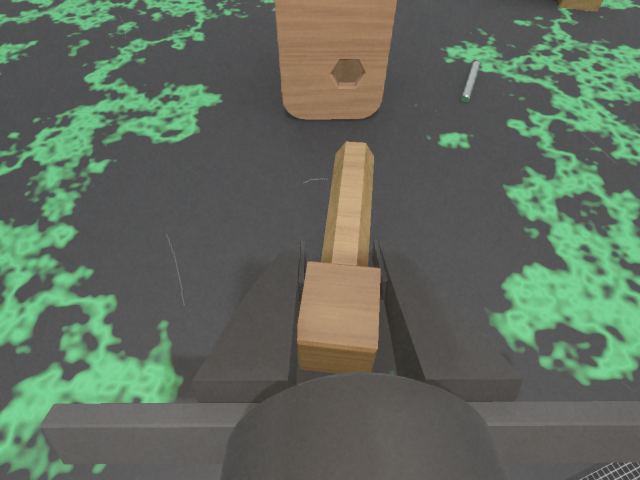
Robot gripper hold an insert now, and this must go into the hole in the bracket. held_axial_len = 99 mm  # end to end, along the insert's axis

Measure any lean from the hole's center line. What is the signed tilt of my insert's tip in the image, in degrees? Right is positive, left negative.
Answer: 7°

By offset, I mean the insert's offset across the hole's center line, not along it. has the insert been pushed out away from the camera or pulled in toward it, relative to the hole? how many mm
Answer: pushed out away from the camera, 1.0 mm

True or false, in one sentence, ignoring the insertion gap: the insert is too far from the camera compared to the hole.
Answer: True, it is too far from the camera.
